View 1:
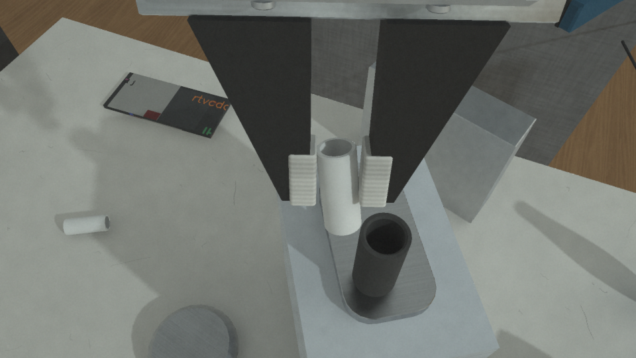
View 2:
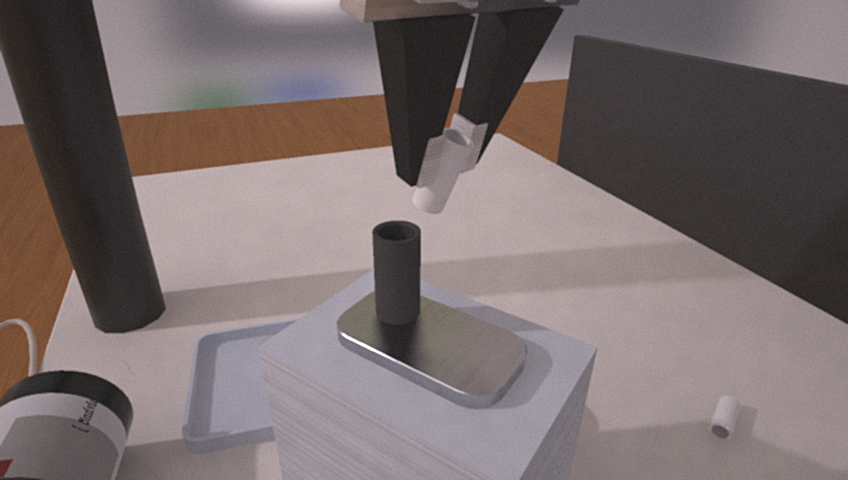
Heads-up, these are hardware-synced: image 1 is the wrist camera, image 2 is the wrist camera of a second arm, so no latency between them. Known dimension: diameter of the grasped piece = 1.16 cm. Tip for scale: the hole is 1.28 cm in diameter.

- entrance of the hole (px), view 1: (385, 235)
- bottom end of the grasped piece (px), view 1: (342, 223)
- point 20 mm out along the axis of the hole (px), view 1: (395, 203)
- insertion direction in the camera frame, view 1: [-0.01, 0.56, 0.83]
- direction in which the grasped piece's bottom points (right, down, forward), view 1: [0.10, 0.81, 0.57]
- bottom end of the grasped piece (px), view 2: (428, 203)
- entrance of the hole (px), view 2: (396, 231)
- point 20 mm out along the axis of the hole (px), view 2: (395, 176)
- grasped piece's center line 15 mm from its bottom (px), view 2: (443, 169)
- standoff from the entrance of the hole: 6.2 mm
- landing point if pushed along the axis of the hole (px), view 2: (427, 219)
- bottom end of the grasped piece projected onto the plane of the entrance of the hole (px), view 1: (341, 232)
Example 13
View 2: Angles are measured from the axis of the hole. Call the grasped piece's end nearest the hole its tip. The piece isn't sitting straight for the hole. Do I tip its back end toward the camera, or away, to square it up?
Away
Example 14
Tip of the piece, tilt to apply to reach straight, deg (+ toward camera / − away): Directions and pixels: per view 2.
11°
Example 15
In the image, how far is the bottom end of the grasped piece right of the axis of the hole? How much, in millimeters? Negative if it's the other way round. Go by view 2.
11.0
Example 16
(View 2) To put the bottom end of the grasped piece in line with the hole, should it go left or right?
left
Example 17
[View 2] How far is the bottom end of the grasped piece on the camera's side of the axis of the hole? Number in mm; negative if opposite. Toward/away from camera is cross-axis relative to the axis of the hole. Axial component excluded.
-9.1
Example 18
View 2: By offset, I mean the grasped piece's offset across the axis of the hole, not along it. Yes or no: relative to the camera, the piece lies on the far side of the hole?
Yes
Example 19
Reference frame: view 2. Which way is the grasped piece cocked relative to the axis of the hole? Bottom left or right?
left
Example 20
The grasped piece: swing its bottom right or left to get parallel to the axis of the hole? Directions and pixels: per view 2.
right
